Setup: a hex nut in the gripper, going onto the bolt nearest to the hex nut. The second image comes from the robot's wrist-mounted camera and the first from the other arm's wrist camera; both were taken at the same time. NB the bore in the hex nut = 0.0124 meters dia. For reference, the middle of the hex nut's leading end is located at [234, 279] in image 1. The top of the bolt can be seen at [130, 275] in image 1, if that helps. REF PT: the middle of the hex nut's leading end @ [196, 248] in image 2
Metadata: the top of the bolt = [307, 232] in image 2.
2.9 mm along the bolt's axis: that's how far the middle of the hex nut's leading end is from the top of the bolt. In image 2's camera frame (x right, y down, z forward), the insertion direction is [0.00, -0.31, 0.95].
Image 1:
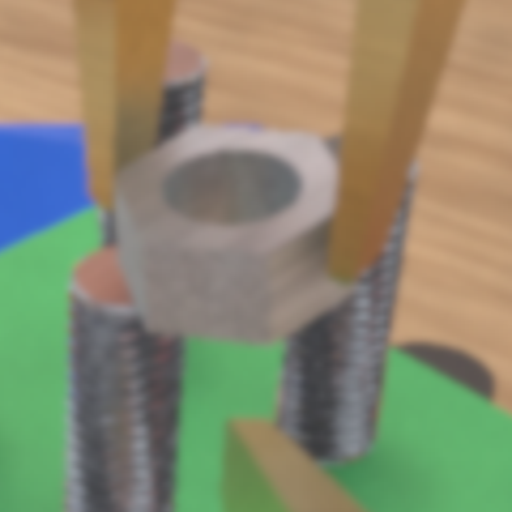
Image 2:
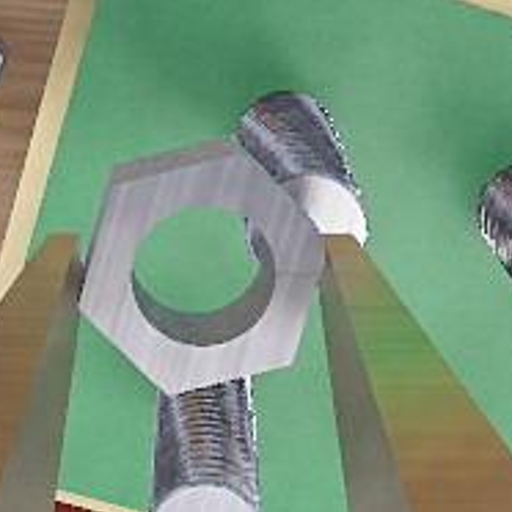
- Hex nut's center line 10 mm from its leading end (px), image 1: [231, 187]
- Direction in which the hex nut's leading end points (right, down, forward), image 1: [0.13, 0.76, 0.64]
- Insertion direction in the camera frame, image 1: [0.04, 0.78, 0.62]
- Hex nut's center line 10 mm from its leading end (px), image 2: [203, 276]
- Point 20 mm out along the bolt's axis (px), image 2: [325, 307]
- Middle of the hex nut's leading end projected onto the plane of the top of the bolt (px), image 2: [196, 238]
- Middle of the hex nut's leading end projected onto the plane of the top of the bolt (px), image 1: [231, 305]
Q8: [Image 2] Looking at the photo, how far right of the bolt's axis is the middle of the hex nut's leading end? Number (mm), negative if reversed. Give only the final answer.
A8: -10
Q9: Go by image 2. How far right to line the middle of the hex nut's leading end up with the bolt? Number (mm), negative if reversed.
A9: 10
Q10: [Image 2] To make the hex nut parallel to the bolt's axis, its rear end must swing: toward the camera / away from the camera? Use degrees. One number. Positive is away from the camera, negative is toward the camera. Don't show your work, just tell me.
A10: 4
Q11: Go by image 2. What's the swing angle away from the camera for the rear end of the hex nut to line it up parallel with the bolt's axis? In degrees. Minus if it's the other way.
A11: 4
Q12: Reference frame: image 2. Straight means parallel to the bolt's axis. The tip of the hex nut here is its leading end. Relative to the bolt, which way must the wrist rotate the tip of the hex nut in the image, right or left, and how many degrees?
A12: Right, 4 degrees
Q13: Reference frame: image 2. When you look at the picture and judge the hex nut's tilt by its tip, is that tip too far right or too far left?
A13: The tip is too far left.
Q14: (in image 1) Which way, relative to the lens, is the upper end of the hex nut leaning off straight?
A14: Toward the lens
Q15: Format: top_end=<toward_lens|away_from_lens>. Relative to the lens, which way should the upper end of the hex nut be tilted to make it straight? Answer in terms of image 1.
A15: top_end=away_from_lens
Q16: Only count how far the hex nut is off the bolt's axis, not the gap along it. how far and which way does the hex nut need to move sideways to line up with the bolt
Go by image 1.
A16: 10 mm left
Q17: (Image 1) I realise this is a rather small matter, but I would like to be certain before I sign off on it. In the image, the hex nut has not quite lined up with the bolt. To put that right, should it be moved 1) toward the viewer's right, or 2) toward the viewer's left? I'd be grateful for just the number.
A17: 2
